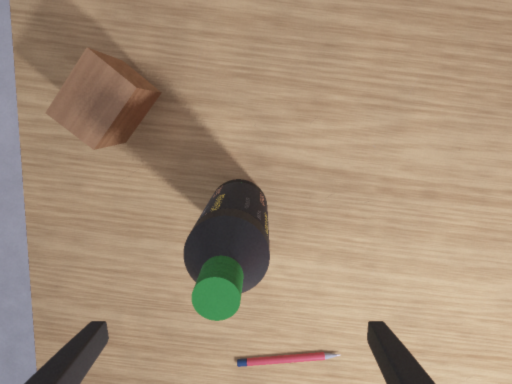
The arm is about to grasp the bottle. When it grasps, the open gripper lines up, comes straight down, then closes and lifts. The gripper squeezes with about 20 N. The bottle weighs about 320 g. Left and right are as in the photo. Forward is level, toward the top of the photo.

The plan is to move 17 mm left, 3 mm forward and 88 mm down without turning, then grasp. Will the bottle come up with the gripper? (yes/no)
no

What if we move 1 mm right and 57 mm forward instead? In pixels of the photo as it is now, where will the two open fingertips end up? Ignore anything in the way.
[92, 188] and [386, 185]

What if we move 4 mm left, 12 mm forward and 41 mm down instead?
[135, 255] and [334, 254]
